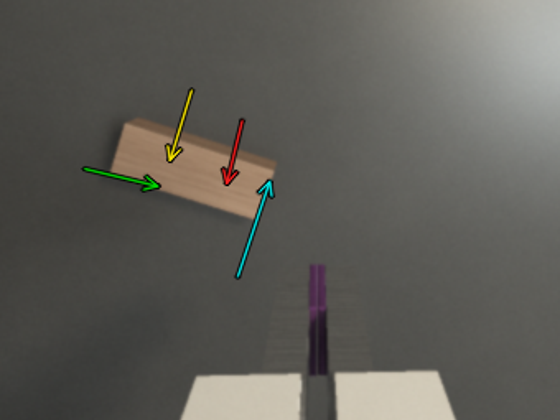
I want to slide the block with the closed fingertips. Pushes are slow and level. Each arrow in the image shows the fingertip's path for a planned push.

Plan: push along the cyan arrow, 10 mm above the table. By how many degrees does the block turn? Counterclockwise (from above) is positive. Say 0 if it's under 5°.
31
